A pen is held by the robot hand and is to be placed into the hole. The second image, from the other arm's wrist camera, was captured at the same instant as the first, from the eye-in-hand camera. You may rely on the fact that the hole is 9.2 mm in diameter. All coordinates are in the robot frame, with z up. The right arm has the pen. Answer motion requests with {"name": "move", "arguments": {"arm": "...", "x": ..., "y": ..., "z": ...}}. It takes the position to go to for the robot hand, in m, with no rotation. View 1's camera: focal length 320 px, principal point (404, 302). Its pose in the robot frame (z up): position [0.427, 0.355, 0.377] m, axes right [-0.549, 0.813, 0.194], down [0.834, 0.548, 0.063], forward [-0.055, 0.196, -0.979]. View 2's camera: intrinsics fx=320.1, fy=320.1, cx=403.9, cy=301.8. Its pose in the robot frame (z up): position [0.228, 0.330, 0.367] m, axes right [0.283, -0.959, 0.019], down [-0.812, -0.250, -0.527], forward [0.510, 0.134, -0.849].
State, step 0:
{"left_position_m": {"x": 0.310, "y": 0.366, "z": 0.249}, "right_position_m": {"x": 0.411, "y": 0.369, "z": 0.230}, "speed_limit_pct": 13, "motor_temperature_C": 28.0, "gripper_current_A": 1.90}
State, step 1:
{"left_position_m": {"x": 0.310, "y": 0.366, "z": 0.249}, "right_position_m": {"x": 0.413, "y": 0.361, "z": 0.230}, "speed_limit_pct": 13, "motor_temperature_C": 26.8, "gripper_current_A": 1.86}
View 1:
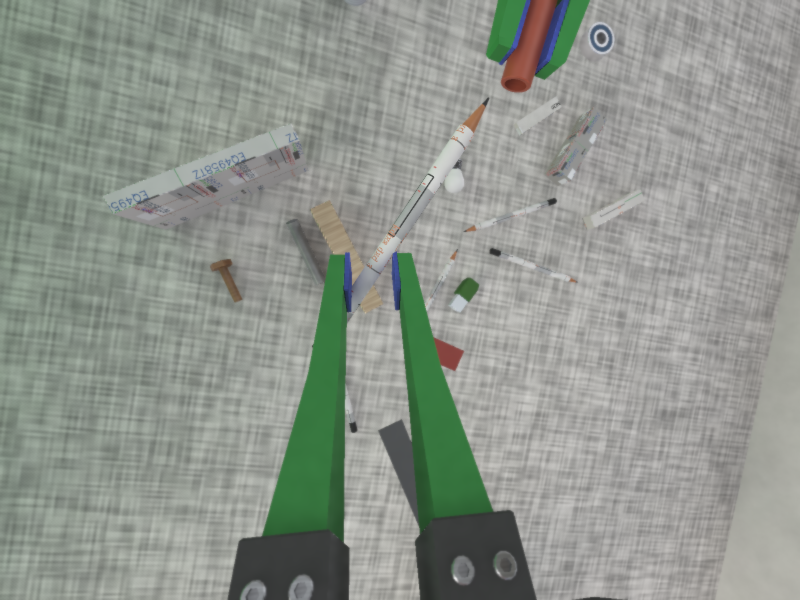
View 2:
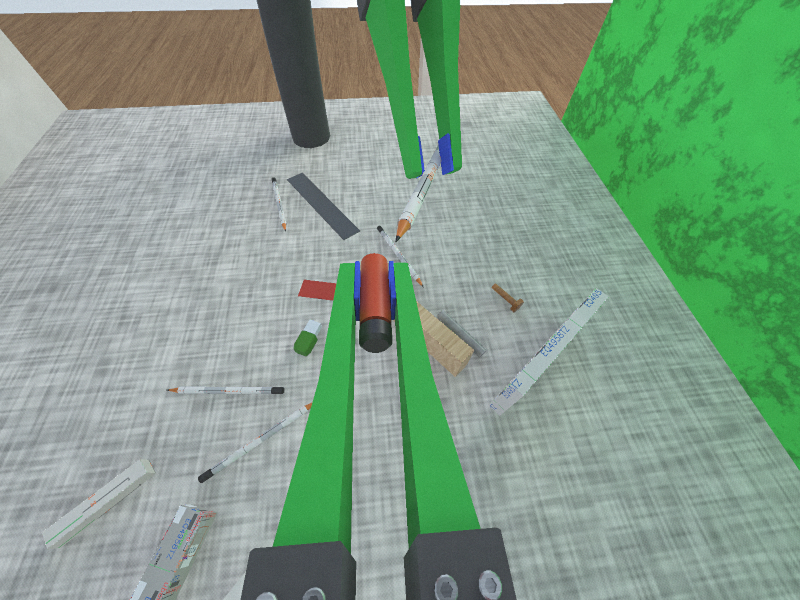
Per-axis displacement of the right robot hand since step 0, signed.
{"x": 0.002, "y": -0.008, "z": 0.000}

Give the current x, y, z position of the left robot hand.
{"x": 0.310, "y": 0.366, "z": 0.249}

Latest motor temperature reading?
26.8 C

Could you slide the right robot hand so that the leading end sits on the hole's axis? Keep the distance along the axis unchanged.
{"name": "move", "arguments": {"arm": "right", "x": 0.408, "y": 0.371, "z": 0.226}}
